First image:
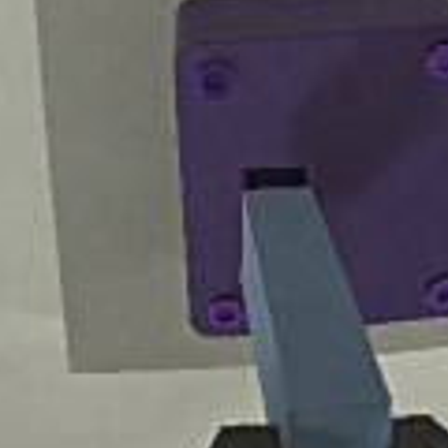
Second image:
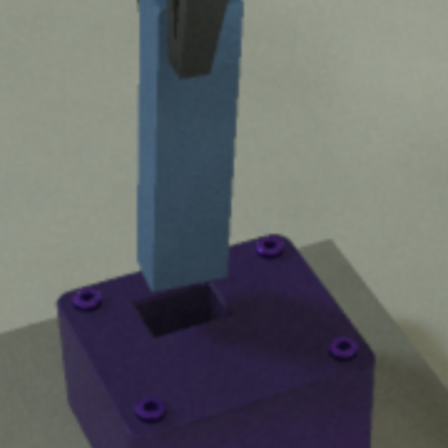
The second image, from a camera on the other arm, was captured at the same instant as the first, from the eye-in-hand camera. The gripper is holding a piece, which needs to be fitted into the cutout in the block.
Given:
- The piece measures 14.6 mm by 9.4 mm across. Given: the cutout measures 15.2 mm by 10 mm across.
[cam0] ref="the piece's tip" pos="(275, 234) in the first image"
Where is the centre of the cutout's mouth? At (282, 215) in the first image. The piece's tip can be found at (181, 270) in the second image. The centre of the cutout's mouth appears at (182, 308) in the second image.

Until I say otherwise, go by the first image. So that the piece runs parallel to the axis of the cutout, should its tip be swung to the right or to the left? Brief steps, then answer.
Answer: Tip at (275, 234)
50 mm back along its center line: (325, 417)
If it were straight, that would be at (308, 440)
The difference has a component of 20.4 px to the right
At about 9.99 px/mm, that's 20.4 / 9.99 = 2.0 mm
Its rear end leans asin(2.0 / 50) = 2° that way, so its tip points to the left
Answer: Right
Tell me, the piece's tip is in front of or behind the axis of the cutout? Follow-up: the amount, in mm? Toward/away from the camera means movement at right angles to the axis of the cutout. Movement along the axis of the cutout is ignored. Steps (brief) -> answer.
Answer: The first image: tip at (275, 234), cutout at (282, 215)
The second image: tip at (181, 270), cutout at (182, 308)
Let g be the gap along the axis, d the offset away from the first image's camera, and s the offset to the right in the first image
s ≈ -1.3 mm
In the first image it looks 2.7 mm out along the axis: 0.44 g + 0.9 d + 0.01 s = 2.7
In the second image it looks 7.1 mm out along the axis: 0.75 g - 0.3 d - 0.59 s = 7.1
Solving: g = 8.1 mm, d = -0.9 mm
Answer: In front, 0.9 mm
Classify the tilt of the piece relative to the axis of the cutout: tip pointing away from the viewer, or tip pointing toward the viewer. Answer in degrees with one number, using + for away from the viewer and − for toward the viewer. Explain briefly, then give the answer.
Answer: Tip at (275, 234)
50 mm back along its center line: (325, 417)
If it were straight, that would be at (308, 440)
The difference has a component of 19.3 px toward the viewer
At about 7.44 px/mm, that's 19.3 / 7.44 = 2.6 mm
Its rear end leans asin(2.6 / 50) = 3° that way, so its tip points away from the viewer
Answer: 3
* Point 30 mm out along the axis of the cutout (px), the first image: (299, 315)
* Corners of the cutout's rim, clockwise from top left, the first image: (245, 171), (314, 166), (317, 256), (249, 261)
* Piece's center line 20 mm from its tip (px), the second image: (184, 185)
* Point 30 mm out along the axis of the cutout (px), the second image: (176, 181)
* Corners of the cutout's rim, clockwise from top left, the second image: (135, 303), (208, 282), (229, 313), (154, 335)
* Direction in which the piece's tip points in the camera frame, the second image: [-0.11, 0.74, 0.67]
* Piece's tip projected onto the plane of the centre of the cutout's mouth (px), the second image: (183, 302)
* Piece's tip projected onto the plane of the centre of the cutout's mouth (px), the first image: (271, 211)
